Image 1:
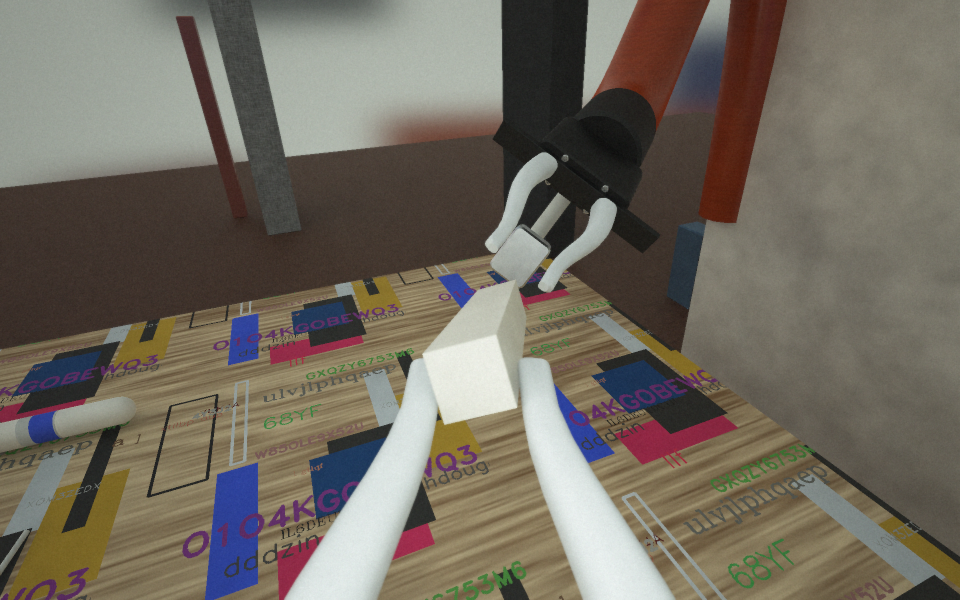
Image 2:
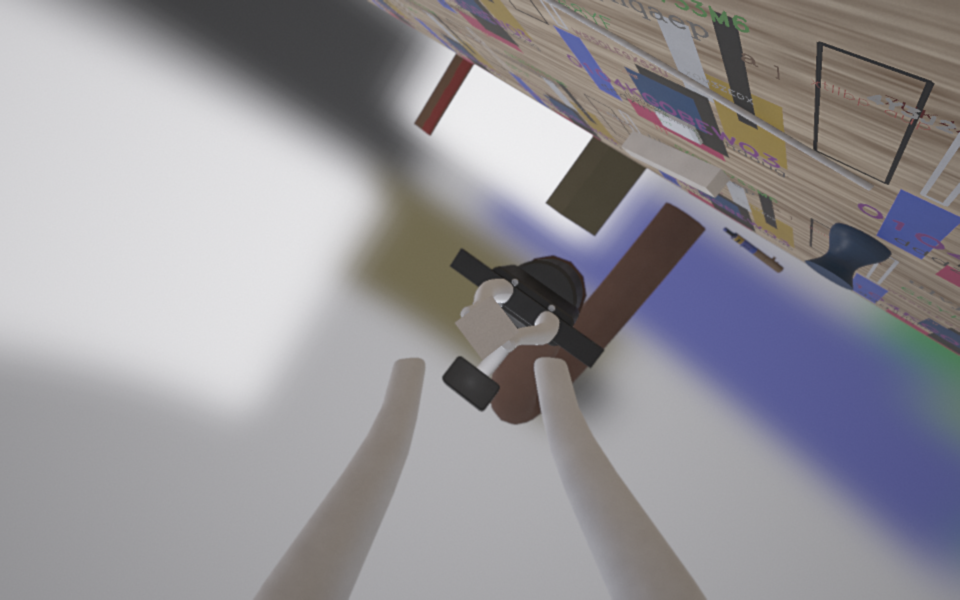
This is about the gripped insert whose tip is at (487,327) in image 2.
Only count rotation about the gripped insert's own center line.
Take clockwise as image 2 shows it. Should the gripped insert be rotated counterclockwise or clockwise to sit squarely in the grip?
Counterclockwise
